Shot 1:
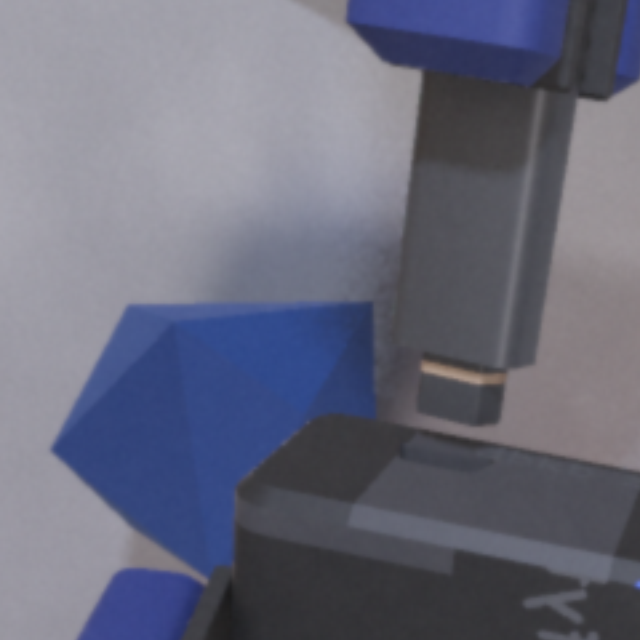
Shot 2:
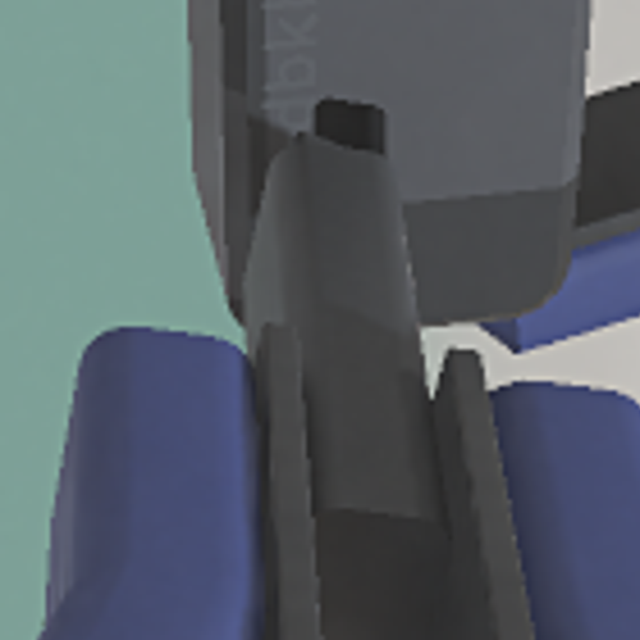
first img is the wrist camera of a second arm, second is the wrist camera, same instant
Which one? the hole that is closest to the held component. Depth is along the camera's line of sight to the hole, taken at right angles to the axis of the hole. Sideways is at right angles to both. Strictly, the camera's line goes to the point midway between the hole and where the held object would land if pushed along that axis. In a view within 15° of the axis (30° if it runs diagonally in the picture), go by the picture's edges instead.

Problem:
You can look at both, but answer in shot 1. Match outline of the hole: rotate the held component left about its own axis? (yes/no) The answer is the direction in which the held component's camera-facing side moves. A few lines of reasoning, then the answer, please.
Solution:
Across its tip, its midline runs from [415, 408] to [492, 426]
Matched to the hole, that would run from [412, 409] to [494, 425]
So it's rolled about 11° left
Final answer: No
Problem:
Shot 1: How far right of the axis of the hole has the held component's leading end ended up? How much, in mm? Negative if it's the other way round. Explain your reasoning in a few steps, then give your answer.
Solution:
Tip at [453, 417], hole at [442, 458]
Gap along the axis ≈ 2.6 mm
Pushed straight in, it lands at [450, 448]
Its miss has a component of 6.5 px right
Scale that way ≈ 12.73 px/mm
Offset = 6.5 / 12.73 = 0.5 mm
Final answer: 0.5
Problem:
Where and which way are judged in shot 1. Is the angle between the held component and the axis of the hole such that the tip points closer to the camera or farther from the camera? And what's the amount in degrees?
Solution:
Closer, 7 degrees
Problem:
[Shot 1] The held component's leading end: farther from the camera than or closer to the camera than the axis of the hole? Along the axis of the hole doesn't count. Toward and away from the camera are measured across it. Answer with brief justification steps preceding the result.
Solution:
Shot 1: tip at [453, 417], hole at [442, 458]
Shot 2: tip at [313, 185], hole at [349, 157]
Let g be the gap along the axis, d the offset away from shot 1's camera, and s the offset to the right in shot 1
s ≈ 0.5 mm
In shot 1 it looks 3.2 mm out along the axis: 0.94 g + 0.35 d = 3.2
In shot 2 it looks -2.3 mm across the axis (right is positive): -1.0 d + 0.1 s = -2.3
Solving: g = 2.5 mm, d = 2.3 mm
Final answer: Farther
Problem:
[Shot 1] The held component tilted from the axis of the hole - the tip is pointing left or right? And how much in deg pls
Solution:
Left, 2 degrees
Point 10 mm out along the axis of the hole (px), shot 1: [455, 331]
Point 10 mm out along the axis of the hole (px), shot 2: [385, 252]
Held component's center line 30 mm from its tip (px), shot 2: [346, 529]
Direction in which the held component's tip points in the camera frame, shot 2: [0.07, -0.59, 0.81]
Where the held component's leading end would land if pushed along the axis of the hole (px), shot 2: [305, 162]
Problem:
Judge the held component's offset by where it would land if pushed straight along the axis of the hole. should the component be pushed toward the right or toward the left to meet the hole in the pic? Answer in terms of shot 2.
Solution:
toward the right
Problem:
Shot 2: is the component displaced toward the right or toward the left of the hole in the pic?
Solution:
toward the left
